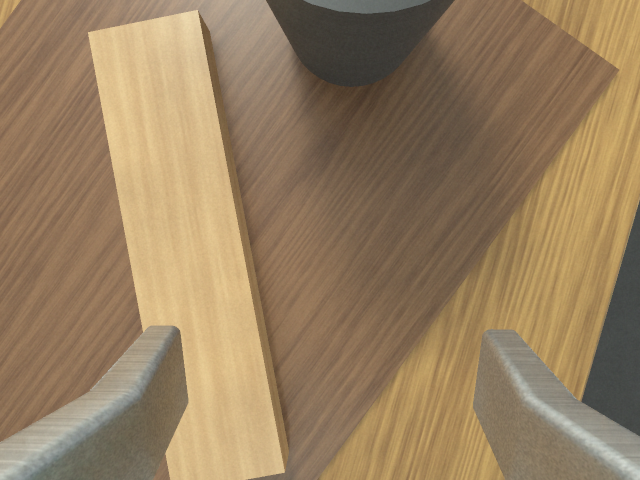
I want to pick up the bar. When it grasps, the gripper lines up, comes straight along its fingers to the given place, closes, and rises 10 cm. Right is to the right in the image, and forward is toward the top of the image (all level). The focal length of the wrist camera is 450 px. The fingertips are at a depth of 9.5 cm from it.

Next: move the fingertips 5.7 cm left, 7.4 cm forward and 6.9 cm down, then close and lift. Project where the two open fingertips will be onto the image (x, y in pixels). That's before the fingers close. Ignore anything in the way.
(93, 116) and (259, 116)

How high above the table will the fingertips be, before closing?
2.7 cm

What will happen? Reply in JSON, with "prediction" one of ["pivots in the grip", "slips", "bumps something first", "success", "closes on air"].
{"prediction": "closes on air"}
